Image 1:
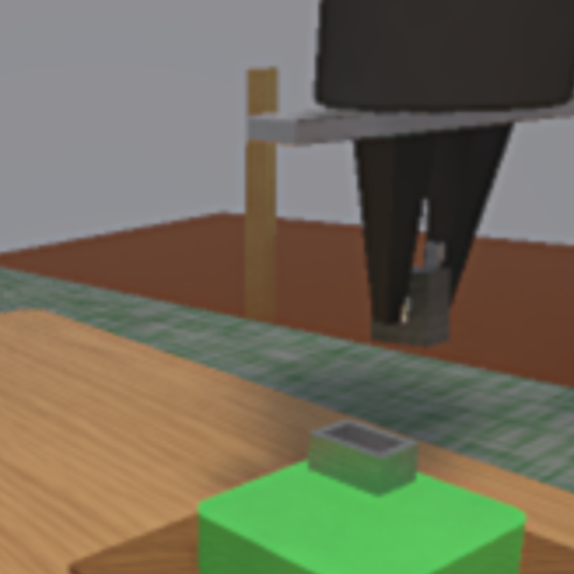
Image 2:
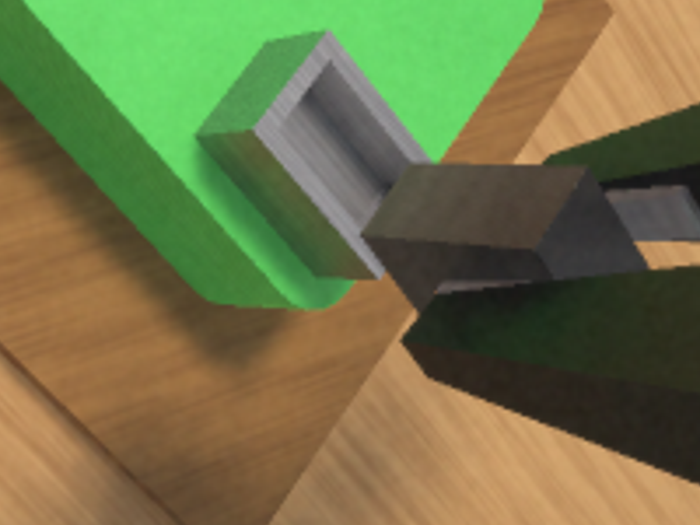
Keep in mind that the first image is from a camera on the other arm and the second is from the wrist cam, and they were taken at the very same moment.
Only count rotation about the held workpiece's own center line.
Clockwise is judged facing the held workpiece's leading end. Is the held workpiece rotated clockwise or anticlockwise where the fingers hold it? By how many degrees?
clockwise, 5 deg
